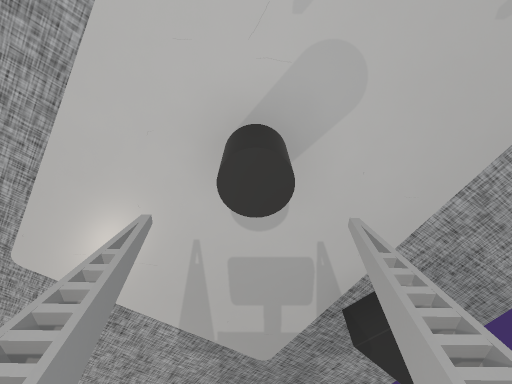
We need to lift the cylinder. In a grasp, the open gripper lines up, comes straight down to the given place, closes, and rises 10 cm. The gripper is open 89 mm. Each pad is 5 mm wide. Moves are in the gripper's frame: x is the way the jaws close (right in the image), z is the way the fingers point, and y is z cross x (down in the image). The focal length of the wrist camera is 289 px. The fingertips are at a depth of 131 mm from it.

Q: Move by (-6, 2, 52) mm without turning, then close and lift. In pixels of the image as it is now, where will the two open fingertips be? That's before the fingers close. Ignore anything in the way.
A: (169, 174) and (314, 176)

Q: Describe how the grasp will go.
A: It's held firmly, and lifts cleanly.

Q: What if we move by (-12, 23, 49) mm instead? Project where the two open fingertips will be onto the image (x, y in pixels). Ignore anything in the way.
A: (162, 206) and (302, 208)

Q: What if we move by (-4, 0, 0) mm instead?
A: (143, 218) and (340, 221)
